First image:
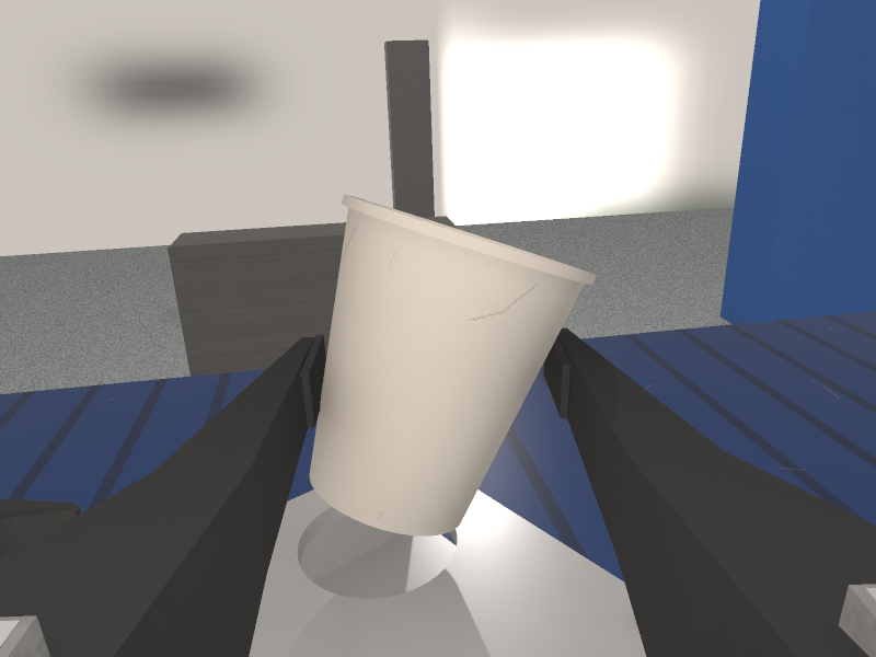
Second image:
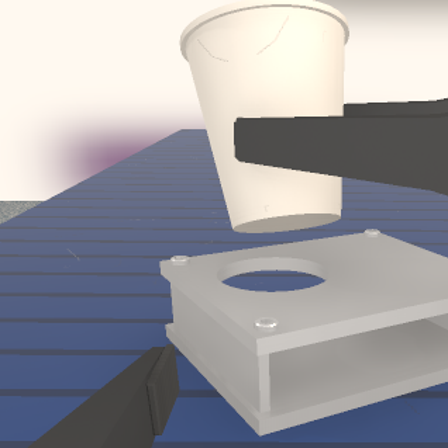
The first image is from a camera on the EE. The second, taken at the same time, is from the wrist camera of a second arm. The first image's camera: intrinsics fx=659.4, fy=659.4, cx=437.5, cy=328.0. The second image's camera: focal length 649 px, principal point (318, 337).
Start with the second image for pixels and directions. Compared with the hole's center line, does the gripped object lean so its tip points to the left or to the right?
right
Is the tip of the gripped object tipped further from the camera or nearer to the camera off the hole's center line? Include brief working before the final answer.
If it were straight, the gripped object would be seen about 77° from end-on
It's seen about 98° from end-on
Its top leans 98 - 77 = 21° further from the camera, so its tip points nearer to the camera
=> nearer
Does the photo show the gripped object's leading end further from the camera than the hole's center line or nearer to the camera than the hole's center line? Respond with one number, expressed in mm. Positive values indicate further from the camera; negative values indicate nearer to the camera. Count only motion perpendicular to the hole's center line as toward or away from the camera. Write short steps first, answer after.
The second image: tip at (287, 223), hole at (273, 273)
The first image: tip at (387, 492), hole at (378, 540)
Let g be the gap along the axis, d the offset away from the second image's camera, and s the offset to the right in the second image
s ≈ 4.5 mm
In the second image it looks 15.8 mm out along the axis: 0.95 g + 0.3 d = 15.8
In the first image it looks 2.8 mm across the axis (right is positive): 1.0 d + 0.09 s = 2.8
Solving: g = 15.9 mm, d = 2.4 mm
=> 2.4
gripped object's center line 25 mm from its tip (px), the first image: (421, 387)
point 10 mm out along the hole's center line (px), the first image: (375, 504)
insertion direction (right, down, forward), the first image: [0.03, 0.94, 0.35]
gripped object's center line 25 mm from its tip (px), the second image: (277, 145)
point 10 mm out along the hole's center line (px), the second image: (273, 243)
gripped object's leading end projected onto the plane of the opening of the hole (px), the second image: (287, 270)
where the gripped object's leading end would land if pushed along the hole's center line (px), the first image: (391, 550)
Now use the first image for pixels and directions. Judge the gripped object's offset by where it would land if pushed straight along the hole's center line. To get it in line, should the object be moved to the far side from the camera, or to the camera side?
To the far side from the camera, 4.3 mm.
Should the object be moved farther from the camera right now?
Yes
